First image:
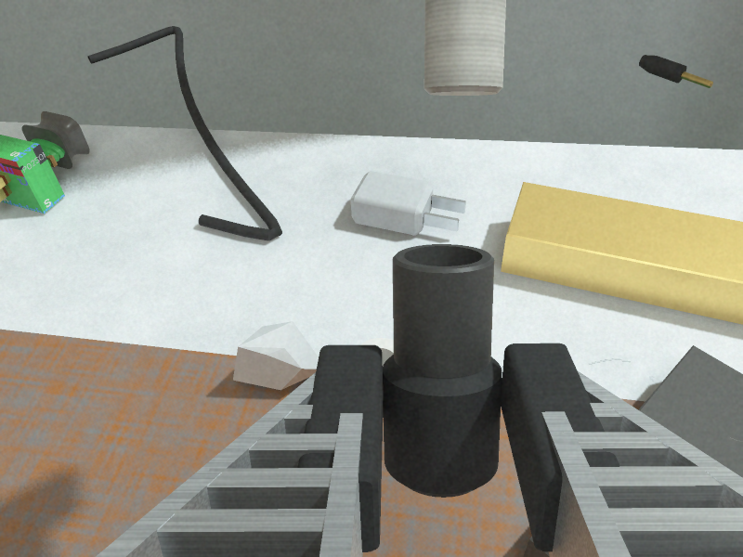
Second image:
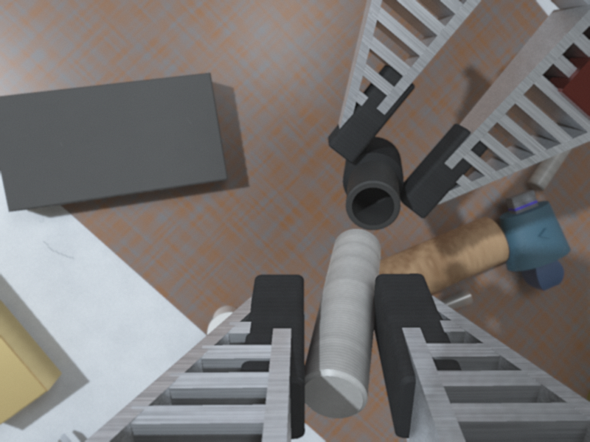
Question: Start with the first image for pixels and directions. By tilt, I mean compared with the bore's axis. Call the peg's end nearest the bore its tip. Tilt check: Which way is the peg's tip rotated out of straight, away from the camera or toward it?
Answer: The tip is rotated 4.4° toward the camera.
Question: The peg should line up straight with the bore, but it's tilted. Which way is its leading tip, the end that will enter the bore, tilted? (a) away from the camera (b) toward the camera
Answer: b
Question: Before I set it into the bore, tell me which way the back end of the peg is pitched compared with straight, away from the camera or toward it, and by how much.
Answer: Away from the camera by 4.4°
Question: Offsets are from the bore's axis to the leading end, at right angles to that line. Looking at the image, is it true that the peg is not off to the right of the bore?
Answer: No
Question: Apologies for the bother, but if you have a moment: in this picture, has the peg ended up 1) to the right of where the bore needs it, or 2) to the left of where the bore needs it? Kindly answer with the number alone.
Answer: 1
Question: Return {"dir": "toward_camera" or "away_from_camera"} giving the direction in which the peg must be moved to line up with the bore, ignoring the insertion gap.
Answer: {"dir": "toward_camera"}
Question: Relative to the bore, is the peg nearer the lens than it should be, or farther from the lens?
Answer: Farther
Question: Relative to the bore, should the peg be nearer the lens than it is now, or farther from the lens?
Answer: Nearer
